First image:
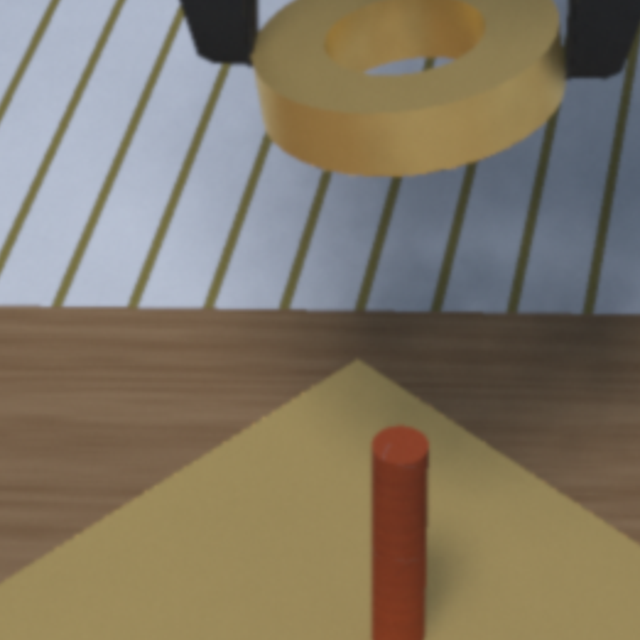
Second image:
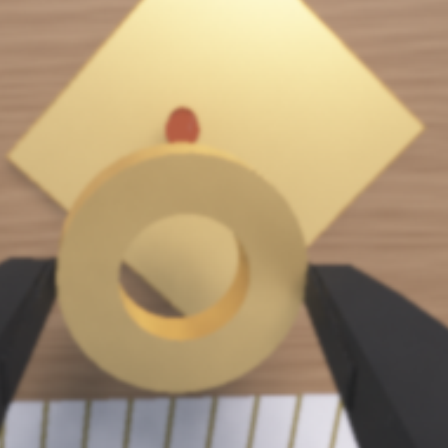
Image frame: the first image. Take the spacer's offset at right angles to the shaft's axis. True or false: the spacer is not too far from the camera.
False
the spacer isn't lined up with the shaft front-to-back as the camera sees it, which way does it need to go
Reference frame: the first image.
forward, toward the camera
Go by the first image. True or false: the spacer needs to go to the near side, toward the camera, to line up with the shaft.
True
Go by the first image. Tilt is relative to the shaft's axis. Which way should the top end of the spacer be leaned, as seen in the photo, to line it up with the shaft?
Right
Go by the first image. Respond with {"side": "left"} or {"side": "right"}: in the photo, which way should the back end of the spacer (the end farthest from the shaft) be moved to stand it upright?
{"side": "right"}
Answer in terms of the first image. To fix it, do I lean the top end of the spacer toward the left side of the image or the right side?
Right side
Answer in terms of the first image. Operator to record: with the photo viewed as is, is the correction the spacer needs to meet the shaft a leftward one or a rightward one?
Leftward
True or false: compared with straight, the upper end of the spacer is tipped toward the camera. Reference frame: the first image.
False
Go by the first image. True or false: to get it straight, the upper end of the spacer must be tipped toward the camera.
True
